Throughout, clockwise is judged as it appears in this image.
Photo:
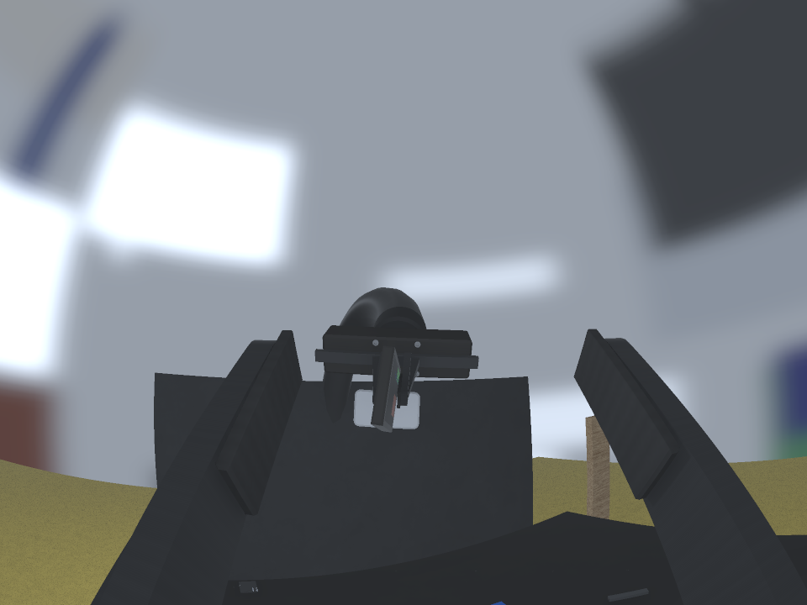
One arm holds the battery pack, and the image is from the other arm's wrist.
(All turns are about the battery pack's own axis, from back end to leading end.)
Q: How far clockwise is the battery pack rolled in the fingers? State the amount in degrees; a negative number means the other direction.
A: +5
